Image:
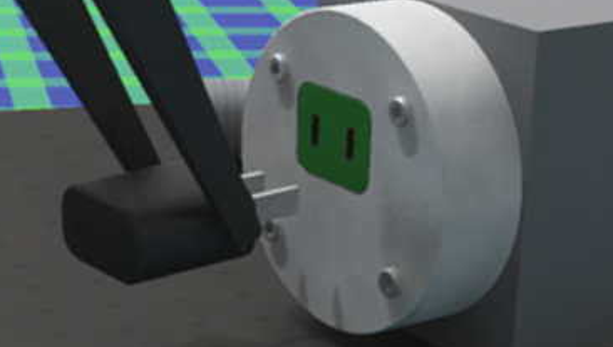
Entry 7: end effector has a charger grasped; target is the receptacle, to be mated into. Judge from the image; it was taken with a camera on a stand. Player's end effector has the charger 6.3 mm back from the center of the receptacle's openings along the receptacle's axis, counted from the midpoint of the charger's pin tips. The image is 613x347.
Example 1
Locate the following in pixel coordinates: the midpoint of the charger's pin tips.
(280, 192)
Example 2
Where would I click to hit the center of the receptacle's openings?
(332, 137)
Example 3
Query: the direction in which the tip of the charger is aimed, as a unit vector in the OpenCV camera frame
[0.78, -0.18, 0.60]
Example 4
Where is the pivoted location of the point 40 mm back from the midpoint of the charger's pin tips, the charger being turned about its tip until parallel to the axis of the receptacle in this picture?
(131, 219)
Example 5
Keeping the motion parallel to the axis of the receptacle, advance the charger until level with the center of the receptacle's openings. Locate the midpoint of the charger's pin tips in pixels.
(302, 187)
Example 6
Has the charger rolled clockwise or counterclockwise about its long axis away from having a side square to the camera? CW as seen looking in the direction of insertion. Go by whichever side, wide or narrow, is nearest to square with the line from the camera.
clockwise
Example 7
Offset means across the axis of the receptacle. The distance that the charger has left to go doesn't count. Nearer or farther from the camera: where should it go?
nearer
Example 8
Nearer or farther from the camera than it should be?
farther
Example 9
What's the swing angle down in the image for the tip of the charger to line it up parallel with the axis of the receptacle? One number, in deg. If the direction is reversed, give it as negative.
2
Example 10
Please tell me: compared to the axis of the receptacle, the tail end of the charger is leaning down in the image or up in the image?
down
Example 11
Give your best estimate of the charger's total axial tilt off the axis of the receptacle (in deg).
2°
